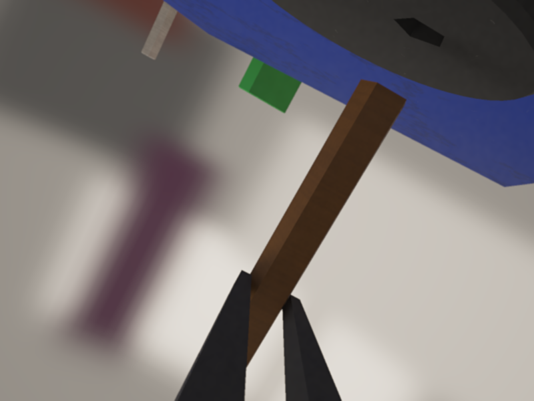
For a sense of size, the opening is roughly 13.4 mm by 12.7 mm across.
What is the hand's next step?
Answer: It's lined up and straight, so guide it straight in.
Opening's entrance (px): (420, 31)
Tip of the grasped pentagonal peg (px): (385, 91)
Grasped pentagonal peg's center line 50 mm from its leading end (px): (286, 260)
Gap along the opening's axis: 16 mm
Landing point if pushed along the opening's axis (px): (420, 31)
